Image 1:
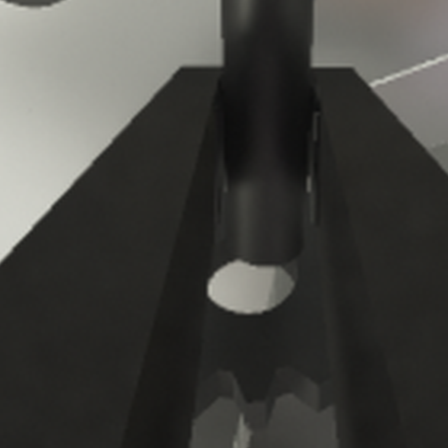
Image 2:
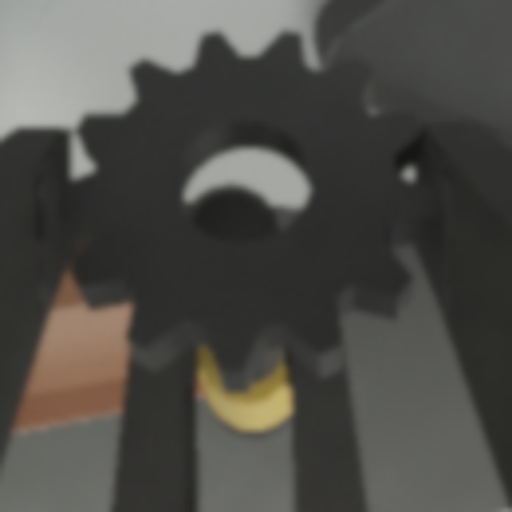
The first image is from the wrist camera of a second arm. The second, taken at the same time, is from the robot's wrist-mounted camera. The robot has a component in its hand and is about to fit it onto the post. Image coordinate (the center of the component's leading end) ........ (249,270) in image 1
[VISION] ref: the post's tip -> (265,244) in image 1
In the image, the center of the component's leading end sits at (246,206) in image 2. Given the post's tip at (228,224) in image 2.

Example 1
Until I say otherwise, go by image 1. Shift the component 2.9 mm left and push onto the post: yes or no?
No. That move goes the wrong way. Tilt the component's rear end 2.1 degrees left and 4.4 degrees towards the camera, pivoting on its leading end. Move the component 2.9 mm right. Then guide it straight on.
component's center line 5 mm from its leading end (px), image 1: (250,288)
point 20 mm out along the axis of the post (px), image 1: (265,324)
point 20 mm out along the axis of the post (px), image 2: (217,161)
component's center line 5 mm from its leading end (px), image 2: (243,188)
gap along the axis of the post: 6.2 mm
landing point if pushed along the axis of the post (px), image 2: (248,224)
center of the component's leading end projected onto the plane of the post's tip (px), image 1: (249,244)
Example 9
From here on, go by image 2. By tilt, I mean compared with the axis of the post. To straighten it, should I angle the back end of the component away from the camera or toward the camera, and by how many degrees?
Toward the camera, 4.6 degrees
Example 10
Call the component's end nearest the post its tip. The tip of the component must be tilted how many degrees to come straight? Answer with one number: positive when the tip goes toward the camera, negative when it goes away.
-4.6°
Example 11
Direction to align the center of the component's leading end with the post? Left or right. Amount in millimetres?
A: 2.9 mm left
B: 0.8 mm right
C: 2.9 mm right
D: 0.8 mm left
A
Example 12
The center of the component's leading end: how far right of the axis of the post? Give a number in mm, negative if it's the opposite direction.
2.9
